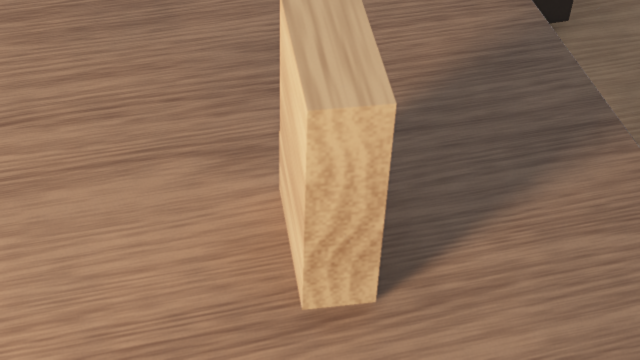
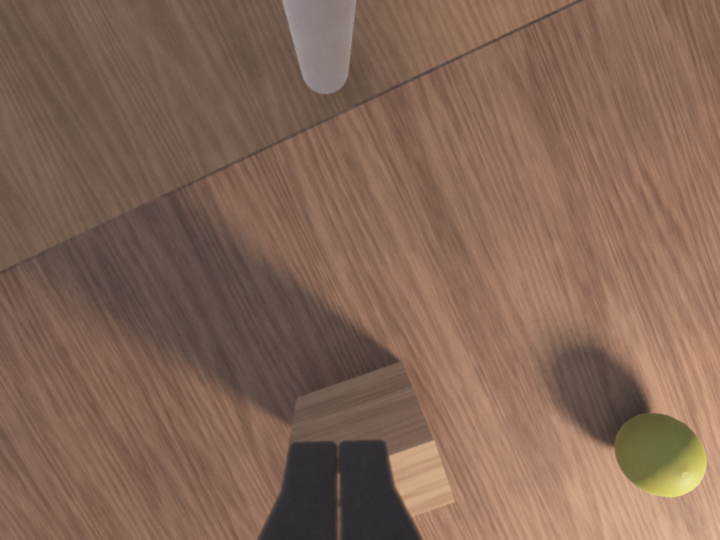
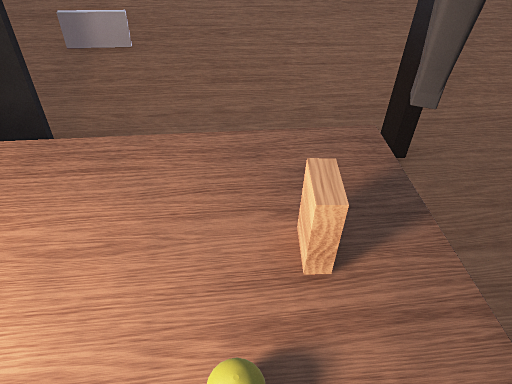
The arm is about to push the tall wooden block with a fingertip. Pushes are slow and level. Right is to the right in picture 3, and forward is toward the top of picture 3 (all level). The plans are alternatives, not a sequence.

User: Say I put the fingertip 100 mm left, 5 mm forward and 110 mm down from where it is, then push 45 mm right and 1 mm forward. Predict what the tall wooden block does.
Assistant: It starts to tip over.

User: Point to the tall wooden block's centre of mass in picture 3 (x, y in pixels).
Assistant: [319, 217]

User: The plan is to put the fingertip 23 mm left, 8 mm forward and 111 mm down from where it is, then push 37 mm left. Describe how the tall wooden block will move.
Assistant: It starts to tip over.

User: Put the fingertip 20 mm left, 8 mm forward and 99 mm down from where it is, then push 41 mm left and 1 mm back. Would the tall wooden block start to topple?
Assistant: Yes.

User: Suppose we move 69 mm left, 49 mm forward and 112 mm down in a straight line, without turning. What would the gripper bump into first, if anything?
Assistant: The tall wooden block
